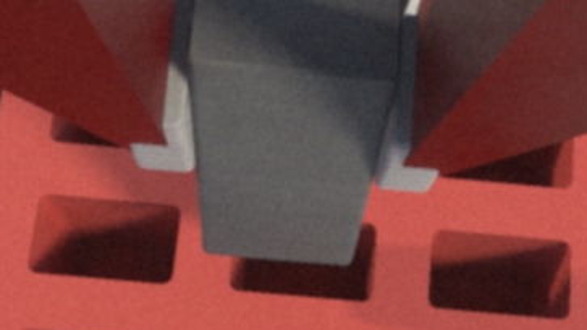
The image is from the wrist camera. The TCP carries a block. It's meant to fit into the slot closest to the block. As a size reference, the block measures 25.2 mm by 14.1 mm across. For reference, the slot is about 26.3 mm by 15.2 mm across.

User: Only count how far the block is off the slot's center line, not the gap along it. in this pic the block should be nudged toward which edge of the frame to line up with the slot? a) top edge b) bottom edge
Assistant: b
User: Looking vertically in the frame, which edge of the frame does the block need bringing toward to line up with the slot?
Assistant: The bottom edge
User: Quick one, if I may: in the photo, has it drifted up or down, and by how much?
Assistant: Up, 2.0 mm
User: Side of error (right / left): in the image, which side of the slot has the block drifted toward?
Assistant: Left
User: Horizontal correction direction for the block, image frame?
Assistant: right
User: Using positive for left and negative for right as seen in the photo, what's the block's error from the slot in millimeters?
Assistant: +4.1 mm
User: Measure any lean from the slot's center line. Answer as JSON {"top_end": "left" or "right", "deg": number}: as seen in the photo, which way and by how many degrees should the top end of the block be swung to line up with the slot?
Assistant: {"top_end": "left", "deg": 3}
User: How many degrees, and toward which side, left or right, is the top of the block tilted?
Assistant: 3 degrees, right
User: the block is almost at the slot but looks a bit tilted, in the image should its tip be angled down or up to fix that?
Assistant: its tip should be angled up.
